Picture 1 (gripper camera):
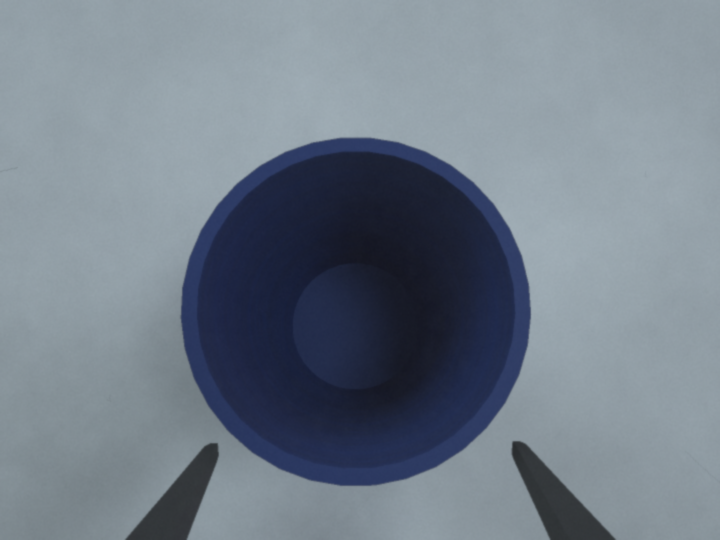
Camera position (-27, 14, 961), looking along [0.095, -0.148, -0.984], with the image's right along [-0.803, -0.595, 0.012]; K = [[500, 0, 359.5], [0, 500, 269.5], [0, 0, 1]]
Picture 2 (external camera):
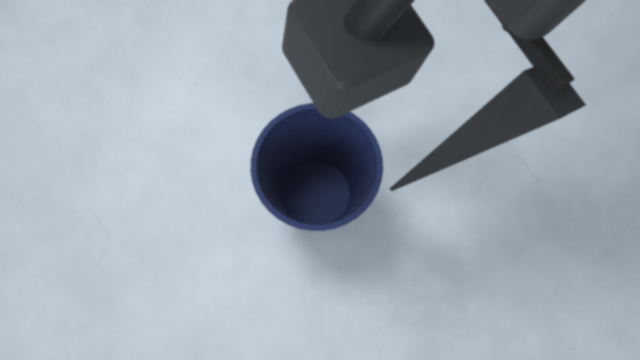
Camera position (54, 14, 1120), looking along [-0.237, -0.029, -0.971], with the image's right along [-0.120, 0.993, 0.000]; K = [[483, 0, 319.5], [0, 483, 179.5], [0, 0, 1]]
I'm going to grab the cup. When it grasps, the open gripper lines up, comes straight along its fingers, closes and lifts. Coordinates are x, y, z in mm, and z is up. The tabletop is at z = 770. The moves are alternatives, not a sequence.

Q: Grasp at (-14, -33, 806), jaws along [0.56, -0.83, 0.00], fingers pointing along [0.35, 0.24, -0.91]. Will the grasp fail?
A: Yes.

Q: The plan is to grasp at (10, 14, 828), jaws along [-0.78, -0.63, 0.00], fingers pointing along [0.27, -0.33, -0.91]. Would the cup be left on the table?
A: No
